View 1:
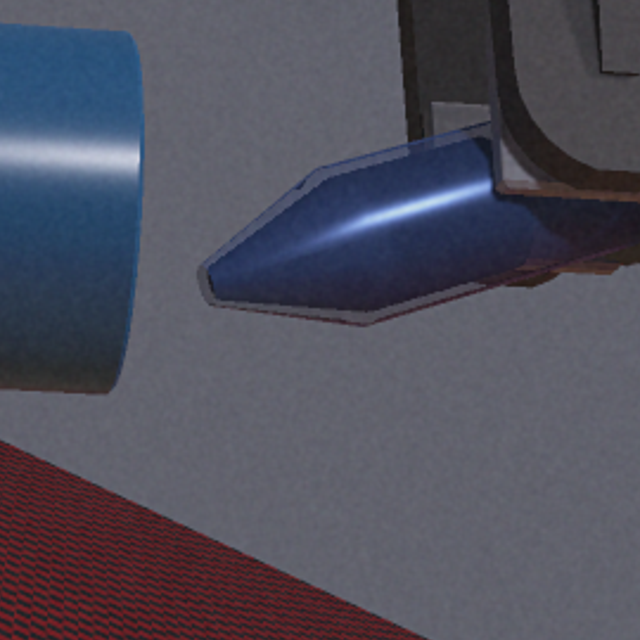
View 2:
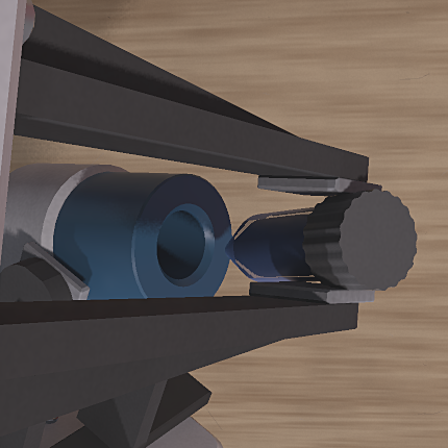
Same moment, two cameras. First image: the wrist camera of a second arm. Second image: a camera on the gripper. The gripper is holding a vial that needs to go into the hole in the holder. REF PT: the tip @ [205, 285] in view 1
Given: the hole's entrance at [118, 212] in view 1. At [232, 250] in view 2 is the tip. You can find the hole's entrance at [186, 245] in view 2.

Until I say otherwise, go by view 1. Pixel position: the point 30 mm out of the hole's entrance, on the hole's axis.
[486, 235]
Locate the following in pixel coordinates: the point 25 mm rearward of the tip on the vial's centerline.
[481, 206]
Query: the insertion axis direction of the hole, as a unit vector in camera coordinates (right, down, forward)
[-1.00, -0.06, -0.07]
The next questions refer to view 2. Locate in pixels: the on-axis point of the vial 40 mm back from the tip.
[352, 241]
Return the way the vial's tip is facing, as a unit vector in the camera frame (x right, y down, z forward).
[-0.66, 0.09, 0.74]
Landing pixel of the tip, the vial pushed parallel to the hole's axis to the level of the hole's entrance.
[205, 248]
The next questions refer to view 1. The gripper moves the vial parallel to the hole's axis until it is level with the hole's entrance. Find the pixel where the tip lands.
[118, 280]
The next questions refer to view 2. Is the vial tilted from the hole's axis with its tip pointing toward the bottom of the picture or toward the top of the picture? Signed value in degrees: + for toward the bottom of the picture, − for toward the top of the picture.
4.4
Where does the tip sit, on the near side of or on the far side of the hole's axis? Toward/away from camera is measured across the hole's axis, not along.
Far side
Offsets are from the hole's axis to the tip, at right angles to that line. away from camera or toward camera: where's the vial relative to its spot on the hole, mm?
away from camera, 5.8 mm
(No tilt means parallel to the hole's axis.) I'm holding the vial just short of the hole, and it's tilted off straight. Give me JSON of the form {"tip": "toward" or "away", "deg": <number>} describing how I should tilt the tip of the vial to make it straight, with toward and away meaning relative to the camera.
{"tip": "toward", "deg": 20.9}
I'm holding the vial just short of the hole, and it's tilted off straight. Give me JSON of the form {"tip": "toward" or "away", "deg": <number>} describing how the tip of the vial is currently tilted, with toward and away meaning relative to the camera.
{"tip": "away", "deg": 20.9}
